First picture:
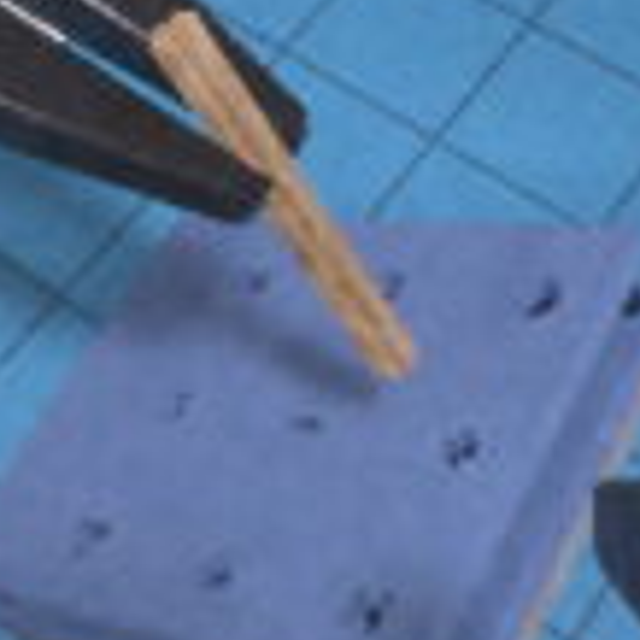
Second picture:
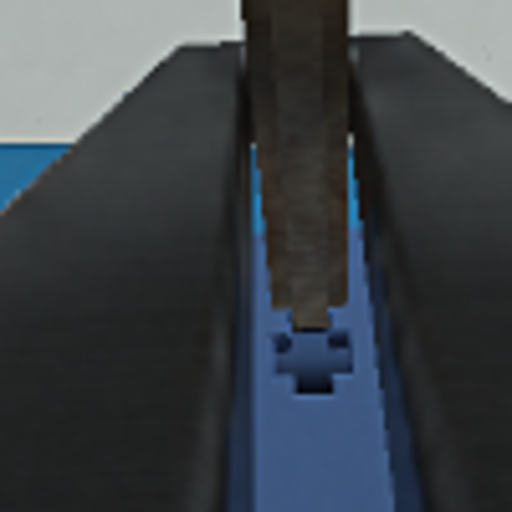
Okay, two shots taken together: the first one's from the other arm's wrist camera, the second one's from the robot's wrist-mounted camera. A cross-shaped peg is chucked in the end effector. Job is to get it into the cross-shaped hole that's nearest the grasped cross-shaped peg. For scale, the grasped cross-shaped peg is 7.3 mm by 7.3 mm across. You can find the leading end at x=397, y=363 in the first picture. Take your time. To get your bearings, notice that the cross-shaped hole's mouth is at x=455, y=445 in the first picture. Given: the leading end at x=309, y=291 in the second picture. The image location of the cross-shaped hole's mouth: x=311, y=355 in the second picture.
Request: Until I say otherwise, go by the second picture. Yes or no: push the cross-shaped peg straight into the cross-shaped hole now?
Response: Yes. It's lined up and straight, so guide it straight in.
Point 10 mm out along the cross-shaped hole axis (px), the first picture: x=429, y=408
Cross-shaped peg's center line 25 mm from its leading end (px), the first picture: x=327, y=259
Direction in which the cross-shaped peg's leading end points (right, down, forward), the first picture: [0.52, 0.66, 0.55]
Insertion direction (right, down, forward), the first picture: [0.52, 0.66, 0.54]
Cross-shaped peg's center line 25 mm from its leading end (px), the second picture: x=304, y=198
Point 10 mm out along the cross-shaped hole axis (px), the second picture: x=309, y=327
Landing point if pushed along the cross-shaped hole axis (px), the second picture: x=313, y=355
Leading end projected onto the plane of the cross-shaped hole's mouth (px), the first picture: x=454, y=446

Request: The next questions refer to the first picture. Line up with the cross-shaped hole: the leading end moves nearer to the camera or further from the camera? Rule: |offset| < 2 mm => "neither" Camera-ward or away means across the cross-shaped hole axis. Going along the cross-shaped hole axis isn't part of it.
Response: neither
